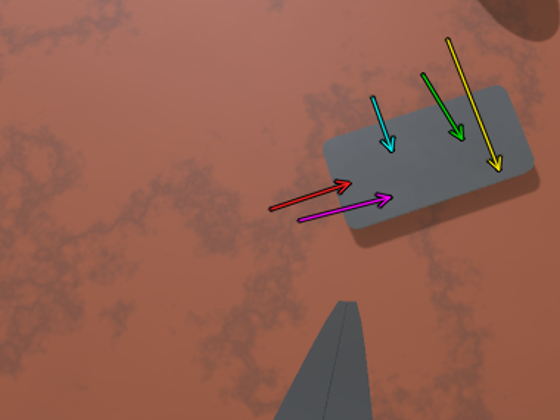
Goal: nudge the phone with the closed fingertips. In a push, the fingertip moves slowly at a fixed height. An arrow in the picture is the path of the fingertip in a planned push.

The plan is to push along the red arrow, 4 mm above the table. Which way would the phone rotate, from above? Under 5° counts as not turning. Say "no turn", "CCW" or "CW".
no turn
